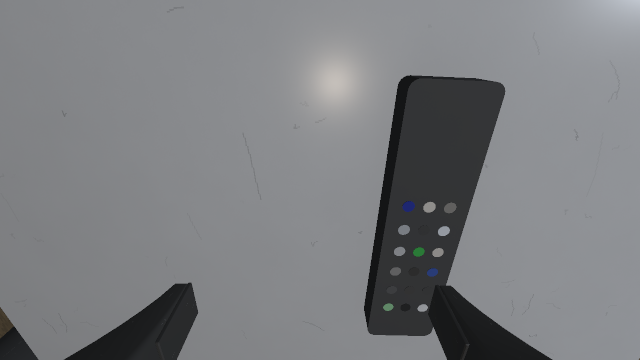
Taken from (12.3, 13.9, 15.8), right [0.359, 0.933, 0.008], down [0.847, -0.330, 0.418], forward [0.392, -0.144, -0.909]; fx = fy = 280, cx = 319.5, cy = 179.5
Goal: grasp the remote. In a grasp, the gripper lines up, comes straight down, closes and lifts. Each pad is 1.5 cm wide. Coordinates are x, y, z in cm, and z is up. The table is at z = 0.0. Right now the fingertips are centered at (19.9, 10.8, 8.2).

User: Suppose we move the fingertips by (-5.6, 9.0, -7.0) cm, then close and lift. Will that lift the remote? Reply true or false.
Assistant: false

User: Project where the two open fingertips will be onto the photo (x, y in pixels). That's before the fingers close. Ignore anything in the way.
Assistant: (358, 44) and (542, 48)

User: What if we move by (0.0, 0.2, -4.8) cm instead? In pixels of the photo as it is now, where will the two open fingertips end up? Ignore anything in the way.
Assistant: (234, 223) and (400, 225)

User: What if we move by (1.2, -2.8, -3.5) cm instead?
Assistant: (188, 273) and (358, 275)
